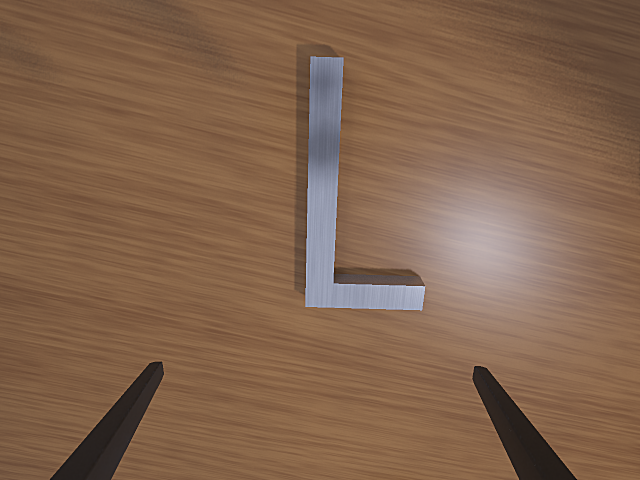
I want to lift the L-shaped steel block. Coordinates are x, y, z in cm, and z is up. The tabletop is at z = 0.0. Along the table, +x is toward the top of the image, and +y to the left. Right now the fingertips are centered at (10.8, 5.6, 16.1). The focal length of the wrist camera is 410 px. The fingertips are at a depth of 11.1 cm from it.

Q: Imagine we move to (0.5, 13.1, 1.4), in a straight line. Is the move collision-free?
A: Yes.

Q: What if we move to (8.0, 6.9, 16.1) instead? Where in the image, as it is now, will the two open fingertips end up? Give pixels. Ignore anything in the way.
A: (130, 447) and (414, 452)

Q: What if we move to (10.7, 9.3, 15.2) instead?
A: (50, 350) and (335, 354)
